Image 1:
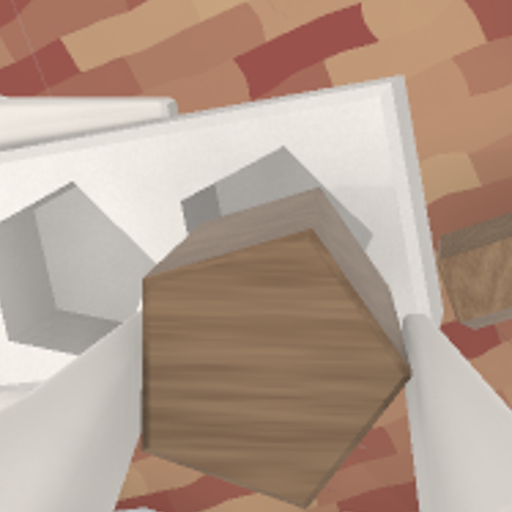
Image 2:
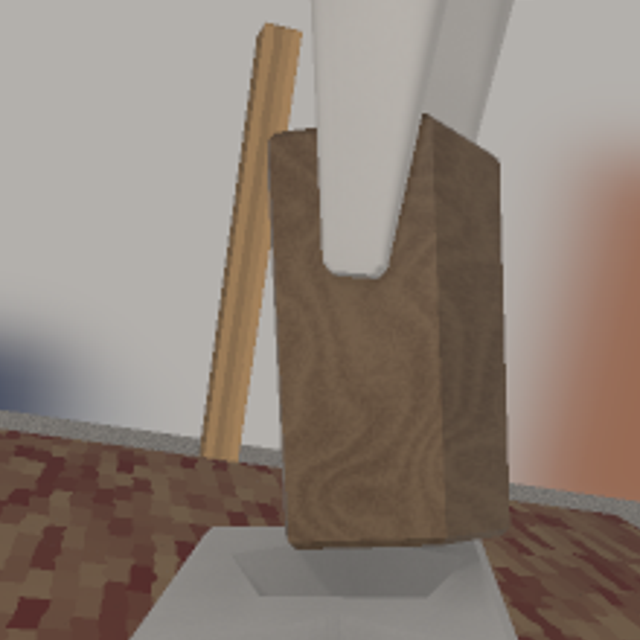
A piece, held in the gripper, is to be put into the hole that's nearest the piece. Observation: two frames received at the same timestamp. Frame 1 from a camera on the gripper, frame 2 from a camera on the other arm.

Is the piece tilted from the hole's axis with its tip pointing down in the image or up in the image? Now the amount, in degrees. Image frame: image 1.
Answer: 5° down

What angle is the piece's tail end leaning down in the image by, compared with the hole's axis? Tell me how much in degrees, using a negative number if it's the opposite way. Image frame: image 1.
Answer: -5

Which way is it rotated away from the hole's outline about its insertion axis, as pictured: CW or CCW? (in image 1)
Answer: CW

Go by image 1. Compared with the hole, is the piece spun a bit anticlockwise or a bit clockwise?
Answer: clockwise

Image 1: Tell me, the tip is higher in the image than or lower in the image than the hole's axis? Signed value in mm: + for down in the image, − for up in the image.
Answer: 5.9

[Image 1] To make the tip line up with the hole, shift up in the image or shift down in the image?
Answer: up

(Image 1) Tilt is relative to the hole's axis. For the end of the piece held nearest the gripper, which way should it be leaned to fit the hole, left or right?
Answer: left
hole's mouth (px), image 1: (271, 248)
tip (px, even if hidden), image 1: (285, 283)
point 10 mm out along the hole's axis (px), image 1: (258, 261)
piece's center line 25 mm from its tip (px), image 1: (278, 312)
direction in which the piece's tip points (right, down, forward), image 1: [0.04, -0.10, 0.99]
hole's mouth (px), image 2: (346, 566)
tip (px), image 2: (387, 541)
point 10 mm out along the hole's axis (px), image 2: (347, 505)
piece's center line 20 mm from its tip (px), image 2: (382, 416)
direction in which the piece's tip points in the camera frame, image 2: [0.04, 0.99, 0.09]
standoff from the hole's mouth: 3.6 mm
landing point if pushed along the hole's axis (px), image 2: (387, 562)
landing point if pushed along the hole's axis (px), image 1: (289, 278)

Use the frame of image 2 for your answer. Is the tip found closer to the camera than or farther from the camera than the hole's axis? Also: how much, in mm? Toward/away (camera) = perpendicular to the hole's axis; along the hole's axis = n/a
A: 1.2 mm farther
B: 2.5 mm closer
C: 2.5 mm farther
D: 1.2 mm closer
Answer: C
